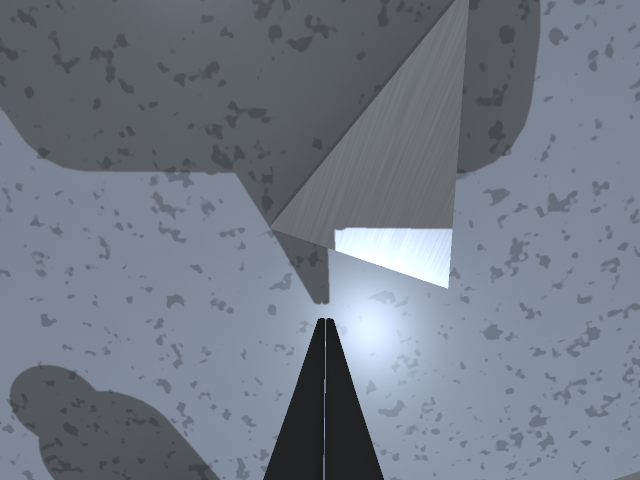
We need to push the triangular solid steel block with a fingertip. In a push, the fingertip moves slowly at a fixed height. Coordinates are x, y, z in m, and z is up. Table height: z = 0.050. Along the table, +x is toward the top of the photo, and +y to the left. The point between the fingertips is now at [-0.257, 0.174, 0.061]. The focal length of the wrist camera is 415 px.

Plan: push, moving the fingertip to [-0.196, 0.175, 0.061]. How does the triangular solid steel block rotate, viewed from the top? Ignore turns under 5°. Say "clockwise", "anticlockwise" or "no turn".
clockwise
